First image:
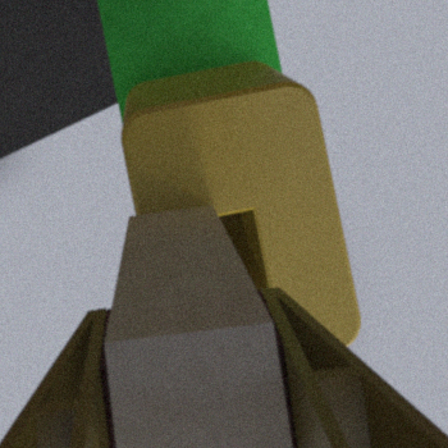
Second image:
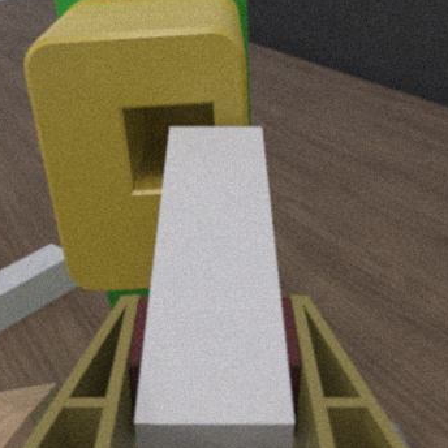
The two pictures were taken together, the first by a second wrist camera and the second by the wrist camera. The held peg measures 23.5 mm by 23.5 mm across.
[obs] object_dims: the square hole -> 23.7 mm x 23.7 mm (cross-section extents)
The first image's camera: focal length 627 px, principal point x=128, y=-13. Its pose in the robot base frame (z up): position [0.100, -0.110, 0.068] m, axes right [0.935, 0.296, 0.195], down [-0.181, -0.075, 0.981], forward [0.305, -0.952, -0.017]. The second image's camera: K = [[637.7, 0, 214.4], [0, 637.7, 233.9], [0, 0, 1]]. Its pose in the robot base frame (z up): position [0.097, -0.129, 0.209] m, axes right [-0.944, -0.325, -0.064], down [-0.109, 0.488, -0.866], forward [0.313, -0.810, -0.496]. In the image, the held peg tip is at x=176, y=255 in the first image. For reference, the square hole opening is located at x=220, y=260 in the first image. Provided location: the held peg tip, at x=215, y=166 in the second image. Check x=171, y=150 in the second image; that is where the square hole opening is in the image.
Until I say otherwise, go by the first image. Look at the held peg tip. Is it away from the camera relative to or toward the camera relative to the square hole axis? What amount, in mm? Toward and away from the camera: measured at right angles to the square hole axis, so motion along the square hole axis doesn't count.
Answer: 5 mm toward
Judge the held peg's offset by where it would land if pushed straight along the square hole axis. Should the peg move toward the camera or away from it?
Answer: away
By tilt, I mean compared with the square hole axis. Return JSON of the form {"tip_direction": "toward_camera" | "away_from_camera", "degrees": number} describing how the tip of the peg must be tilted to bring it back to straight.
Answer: {"tip_direction": "toward_camera", "degrees": 9}
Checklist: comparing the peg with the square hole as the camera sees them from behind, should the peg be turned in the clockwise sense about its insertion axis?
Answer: No
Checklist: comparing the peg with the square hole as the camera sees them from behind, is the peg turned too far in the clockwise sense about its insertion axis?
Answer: Yes
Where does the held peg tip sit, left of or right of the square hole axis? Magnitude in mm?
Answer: 11 mm left
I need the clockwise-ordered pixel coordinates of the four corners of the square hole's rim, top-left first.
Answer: x=169, y=226, x=253, y=210, x=270, y=295, x=186, y=310
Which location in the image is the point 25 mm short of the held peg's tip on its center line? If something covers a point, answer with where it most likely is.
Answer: x=180, y=282
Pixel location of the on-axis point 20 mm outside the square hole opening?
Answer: x=230, y=295
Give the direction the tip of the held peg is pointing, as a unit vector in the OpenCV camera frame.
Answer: [0.04, 0.16, 0.99]
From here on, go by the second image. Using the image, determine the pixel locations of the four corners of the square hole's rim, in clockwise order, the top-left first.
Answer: x=121, y=110, x=213, y=104, x=218, y=187, x=133, y=192
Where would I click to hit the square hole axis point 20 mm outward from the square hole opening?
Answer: x=167, y=181
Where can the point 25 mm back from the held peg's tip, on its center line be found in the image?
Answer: x=215, y=222
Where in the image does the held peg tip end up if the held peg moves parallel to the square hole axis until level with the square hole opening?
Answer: x=215, y=163
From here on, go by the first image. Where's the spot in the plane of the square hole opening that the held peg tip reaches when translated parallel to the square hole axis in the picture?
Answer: x=176, y=252
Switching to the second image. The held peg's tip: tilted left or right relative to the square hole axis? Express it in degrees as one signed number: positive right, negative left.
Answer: -1
